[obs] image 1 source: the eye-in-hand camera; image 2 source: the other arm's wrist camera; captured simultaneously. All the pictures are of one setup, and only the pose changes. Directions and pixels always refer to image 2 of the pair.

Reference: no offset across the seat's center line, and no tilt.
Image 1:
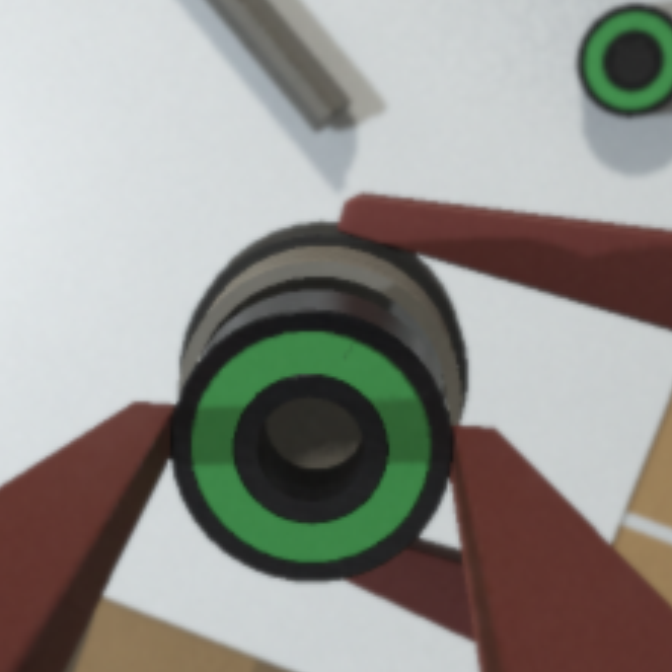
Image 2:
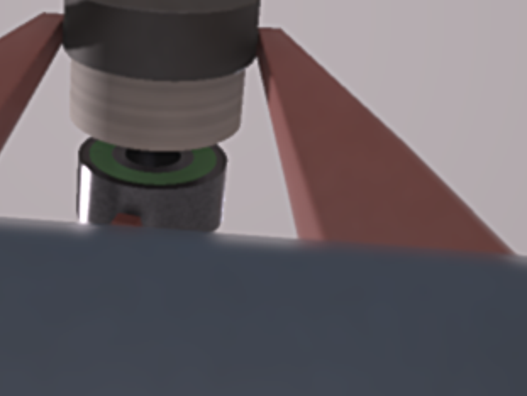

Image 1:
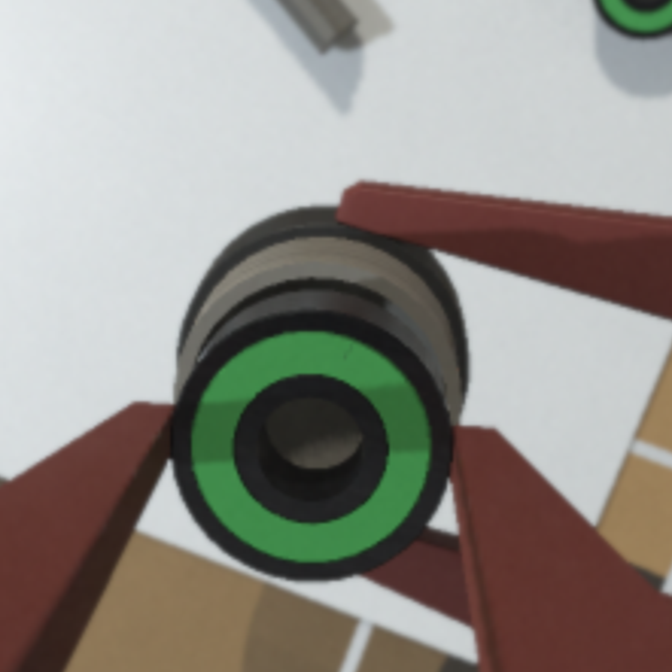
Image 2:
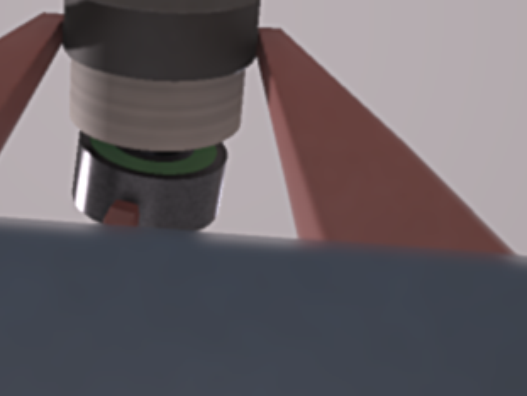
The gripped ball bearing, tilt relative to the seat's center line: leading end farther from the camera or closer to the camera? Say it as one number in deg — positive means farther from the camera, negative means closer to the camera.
-1
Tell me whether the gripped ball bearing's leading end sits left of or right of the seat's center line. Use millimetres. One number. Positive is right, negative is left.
0.0
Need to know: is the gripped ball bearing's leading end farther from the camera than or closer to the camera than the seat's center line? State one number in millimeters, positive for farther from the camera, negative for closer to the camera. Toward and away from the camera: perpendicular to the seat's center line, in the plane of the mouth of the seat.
-0.2
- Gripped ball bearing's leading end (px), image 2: (153, 142)
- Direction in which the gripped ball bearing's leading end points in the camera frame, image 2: [0.14, -0.95, -0.28]

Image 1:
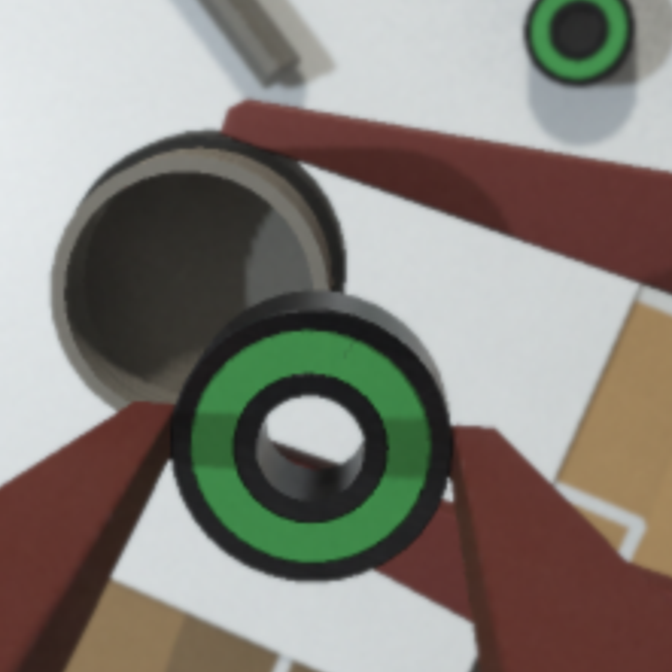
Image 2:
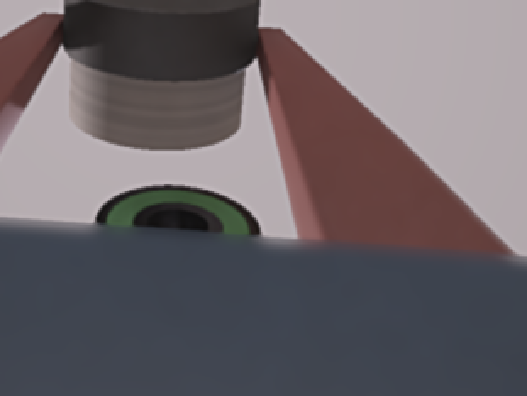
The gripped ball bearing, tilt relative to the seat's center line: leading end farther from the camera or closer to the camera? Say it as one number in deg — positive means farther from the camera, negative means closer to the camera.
-1
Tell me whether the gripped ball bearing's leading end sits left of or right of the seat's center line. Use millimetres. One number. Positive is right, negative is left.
+5.1
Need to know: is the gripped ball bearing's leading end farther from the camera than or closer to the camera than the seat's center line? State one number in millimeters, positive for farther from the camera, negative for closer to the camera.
-17.5
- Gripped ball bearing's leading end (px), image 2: (177, 224)
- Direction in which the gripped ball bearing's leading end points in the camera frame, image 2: [0.06, -0.96, -0.28]
